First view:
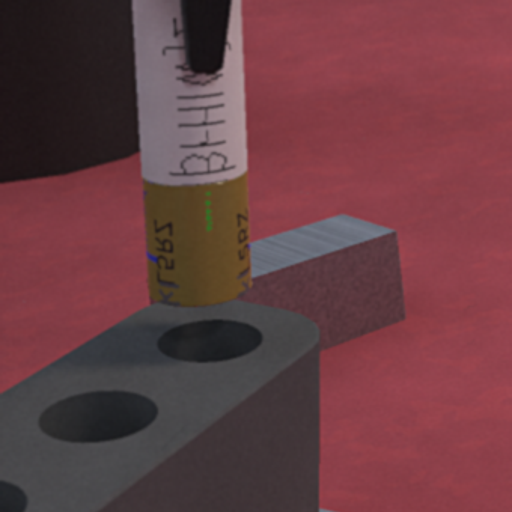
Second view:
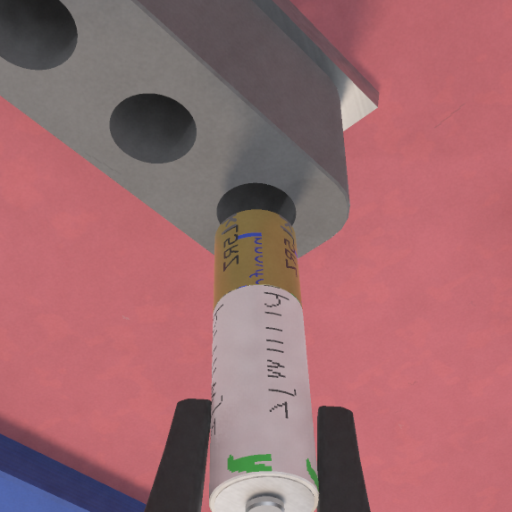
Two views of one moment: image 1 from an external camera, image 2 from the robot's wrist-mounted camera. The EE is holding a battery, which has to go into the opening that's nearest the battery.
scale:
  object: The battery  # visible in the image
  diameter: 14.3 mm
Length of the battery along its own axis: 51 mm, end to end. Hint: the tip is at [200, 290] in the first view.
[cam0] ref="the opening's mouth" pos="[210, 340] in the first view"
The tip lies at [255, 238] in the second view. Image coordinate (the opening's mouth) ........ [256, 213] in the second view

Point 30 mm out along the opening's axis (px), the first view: [208, 145]
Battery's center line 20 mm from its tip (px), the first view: [194, 157]
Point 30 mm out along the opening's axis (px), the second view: [251, 342]
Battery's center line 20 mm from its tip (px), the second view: [258, 325]
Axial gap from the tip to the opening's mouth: 8.1 mm
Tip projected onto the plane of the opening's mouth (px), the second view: [256, 208]
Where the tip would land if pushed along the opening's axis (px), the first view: [201, 341]

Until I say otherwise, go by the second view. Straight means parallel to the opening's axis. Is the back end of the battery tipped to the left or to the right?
right

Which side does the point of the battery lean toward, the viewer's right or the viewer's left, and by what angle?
The viewer's left, 2.9°

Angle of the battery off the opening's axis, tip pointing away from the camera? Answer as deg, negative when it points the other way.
1.1

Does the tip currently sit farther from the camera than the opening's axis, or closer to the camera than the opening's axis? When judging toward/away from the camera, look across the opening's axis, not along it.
Closer

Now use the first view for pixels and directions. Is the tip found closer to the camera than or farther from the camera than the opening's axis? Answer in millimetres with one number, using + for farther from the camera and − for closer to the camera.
-0.3

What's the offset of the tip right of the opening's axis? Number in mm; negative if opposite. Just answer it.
-1.3

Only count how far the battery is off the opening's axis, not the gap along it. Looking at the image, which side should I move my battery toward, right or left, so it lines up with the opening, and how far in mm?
Right, 1.3 mm
